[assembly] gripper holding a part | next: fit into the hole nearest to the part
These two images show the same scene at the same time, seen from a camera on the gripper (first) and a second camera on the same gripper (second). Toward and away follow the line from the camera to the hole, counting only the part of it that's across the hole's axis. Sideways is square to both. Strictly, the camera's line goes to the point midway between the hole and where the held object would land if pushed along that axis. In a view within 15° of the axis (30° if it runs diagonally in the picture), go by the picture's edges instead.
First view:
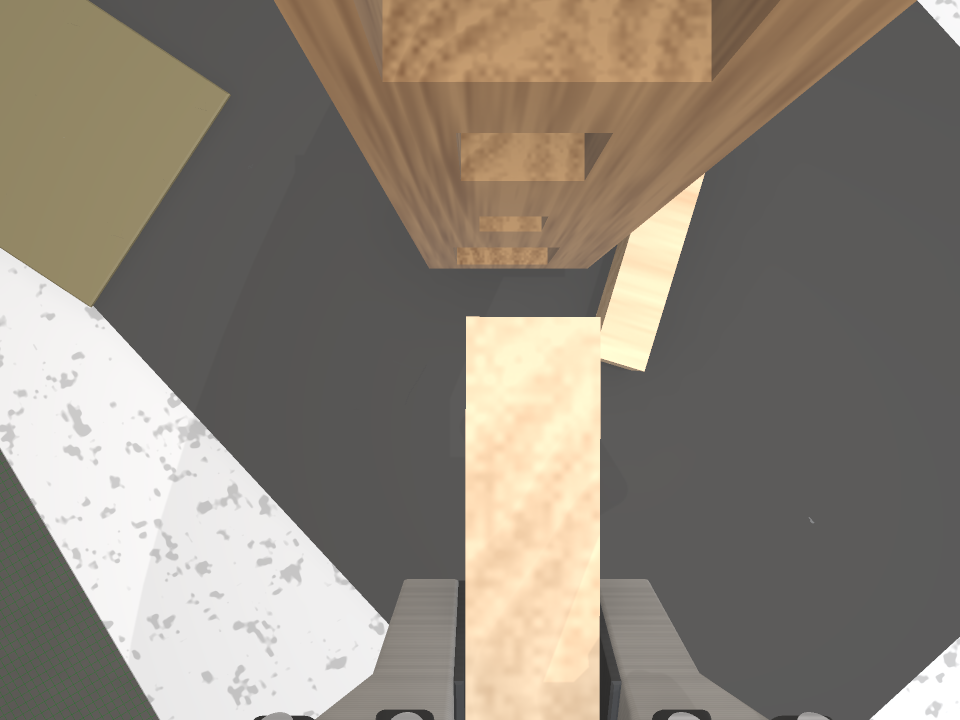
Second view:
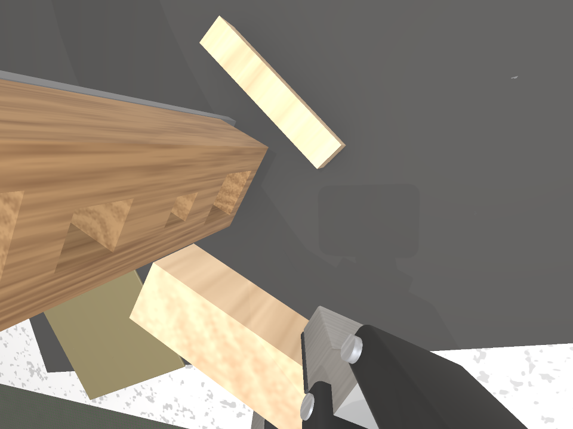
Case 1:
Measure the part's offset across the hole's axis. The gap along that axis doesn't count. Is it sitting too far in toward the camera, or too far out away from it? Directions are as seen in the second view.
Too far out away from it

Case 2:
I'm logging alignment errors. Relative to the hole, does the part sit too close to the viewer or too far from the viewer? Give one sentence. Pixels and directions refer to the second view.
It sits too far from the viewer.

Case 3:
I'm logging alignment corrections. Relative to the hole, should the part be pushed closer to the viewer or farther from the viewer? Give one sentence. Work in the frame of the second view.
It should be pushed closer to the viewer.
